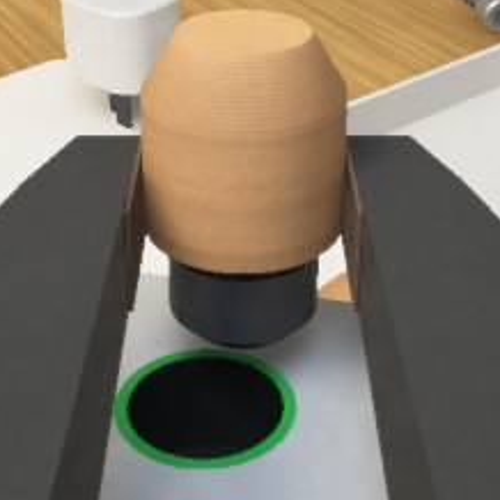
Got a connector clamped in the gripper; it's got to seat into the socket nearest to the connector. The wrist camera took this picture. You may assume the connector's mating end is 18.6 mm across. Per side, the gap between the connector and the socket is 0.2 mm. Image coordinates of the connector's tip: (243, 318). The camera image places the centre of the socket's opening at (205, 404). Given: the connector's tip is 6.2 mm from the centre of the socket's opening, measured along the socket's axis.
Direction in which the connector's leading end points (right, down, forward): [0.00, 0.94, 0.34]
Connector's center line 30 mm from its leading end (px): (243, 99)
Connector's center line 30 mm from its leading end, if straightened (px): (243, 99)
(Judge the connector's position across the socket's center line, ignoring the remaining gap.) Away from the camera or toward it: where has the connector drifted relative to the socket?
Away from it
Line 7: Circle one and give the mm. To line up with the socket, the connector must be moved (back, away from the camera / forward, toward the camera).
Forward, toward the camera, 9 mm
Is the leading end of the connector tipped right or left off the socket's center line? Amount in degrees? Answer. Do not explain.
0°
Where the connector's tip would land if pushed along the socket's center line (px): (243, 359)
